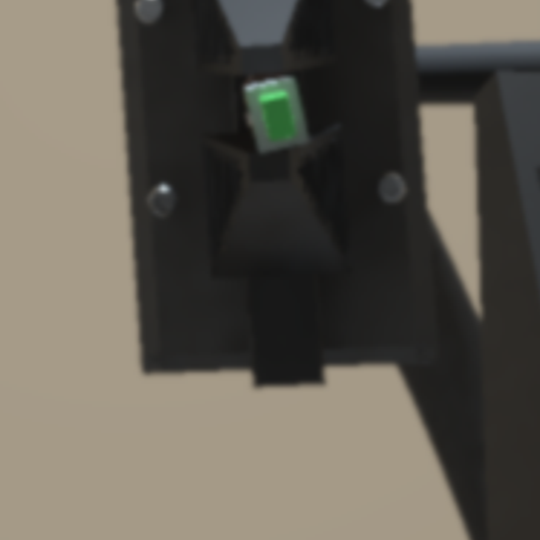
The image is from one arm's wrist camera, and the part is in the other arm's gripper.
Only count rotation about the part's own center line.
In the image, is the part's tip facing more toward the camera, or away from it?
Toward
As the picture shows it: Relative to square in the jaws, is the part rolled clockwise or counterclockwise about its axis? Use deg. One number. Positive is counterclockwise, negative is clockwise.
9
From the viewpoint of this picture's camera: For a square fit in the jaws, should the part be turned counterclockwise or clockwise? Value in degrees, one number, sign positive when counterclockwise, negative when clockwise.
-9
